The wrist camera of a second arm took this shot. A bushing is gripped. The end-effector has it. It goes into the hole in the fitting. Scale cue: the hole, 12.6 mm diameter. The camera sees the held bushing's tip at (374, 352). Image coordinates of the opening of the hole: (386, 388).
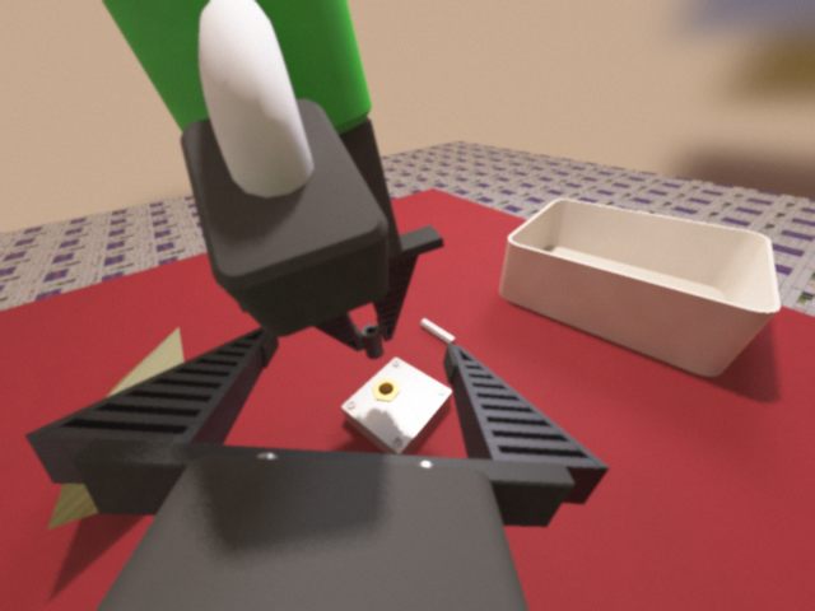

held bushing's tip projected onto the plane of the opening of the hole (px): (381, 391)
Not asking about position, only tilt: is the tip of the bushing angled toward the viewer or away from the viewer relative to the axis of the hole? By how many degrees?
0°
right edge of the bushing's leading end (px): (383, 351)
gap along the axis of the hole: 42.4 mm
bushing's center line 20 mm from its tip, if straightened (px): (371, 331)
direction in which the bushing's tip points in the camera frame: [0.07, 0.79, 0.61]
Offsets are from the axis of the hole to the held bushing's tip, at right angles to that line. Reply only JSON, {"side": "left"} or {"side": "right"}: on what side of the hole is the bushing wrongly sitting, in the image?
{"side": "left"}
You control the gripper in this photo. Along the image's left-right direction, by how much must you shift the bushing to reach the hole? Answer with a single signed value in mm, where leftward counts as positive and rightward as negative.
-4.2 mm
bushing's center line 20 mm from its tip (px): (370, 331)
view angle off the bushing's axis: 45°
